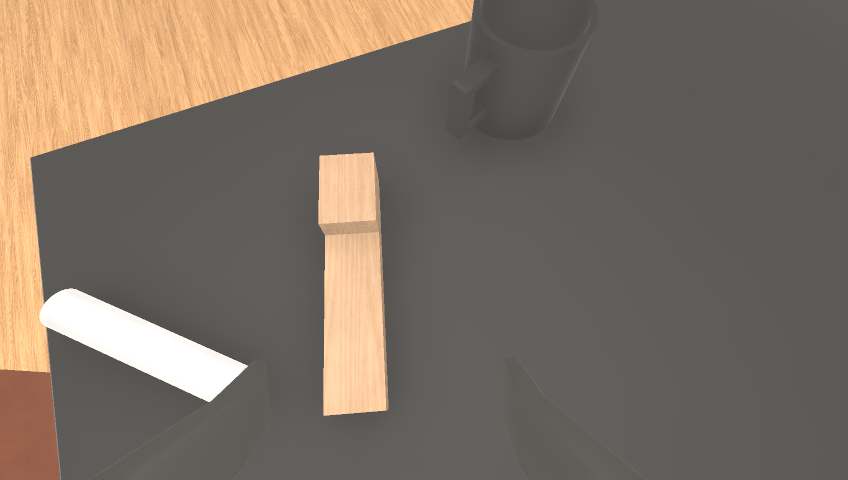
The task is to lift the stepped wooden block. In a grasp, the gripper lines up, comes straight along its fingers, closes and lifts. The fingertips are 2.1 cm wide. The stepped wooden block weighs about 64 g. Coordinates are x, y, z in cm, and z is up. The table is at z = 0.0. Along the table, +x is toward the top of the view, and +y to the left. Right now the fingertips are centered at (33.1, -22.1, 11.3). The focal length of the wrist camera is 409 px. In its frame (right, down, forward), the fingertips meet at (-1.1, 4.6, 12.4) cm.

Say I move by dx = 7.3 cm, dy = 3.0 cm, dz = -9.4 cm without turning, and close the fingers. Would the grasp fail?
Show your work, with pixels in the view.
Open fingertips: (290, 259) and (412, 258)
Their height above the table: 1.9 cm
Way in: clear.
The fingers overlap it by 0.5 cm from their tips.
Width at the pads: 3.2 cm
Once gripped, the pads press on it about 5° from head-on.
Weight: about 64 g
Center of mass: (353, 261)
The pads can hold that.
Answer: No.

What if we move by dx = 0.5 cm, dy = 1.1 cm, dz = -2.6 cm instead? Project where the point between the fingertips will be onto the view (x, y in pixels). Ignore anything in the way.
(363, 376)

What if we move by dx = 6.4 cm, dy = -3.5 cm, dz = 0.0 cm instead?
(488, 203)

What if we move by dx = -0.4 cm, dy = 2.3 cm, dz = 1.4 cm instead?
(297, 404)
